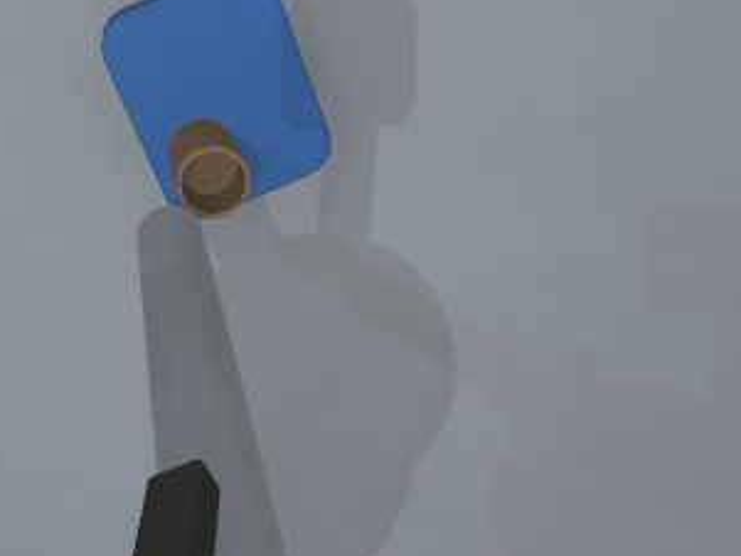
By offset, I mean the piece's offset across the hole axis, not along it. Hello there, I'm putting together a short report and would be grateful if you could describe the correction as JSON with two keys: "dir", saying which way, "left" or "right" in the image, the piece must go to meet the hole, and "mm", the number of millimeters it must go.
{"dir": "right", "mm": 13.3}
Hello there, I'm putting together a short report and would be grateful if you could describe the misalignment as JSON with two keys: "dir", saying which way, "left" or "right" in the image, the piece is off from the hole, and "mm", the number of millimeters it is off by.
{"dir": "left", "mm": 13.3}
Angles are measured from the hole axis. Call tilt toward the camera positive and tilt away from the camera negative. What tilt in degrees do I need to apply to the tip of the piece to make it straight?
-4.4°
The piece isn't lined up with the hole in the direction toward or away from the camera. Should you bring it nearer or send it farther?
Nearer
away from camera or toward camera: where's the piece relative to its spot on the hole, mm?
away from camera, 6.6 mm
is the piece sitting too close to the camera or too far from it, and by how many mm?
too far from the camera, 6.6 mm
